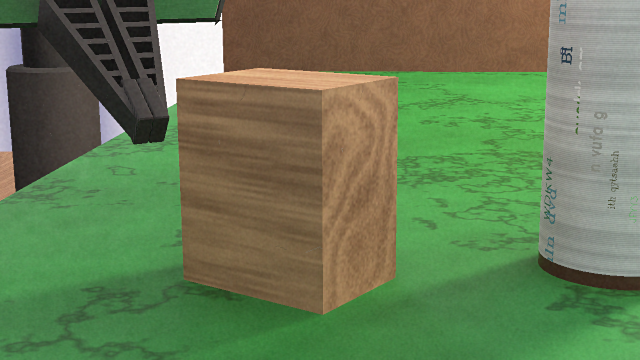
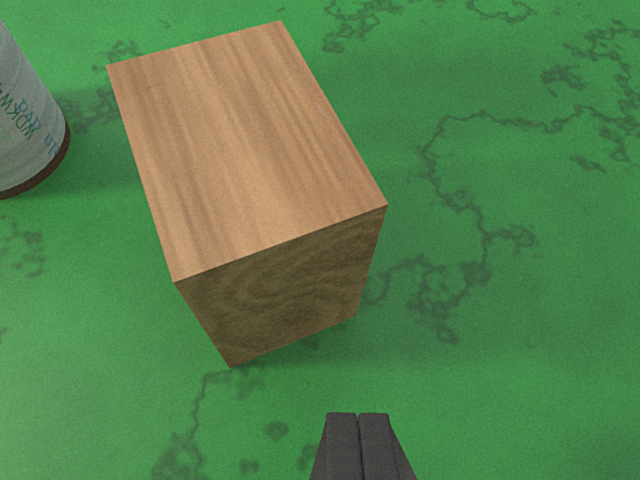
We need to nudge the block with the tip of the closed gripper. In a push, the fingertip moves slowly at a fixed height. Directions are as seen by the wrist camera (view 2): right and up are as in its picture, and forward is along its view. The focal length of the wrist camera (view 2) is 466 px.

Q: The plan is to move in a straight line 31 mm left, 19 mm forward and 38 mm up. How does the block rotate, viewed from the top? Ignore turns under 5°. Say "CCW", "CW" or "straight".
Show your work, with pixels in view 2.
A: The push goes from (355, 434) to (226, 248).
In view 2, it goes mostly up.
The center of mass is at (252, 212). Projected to the push's height, it's at (248, 190).
The push's line passes left of the center of mass.
Pushing up, left of the center of mass, turns it clockwise.
Answer: CW
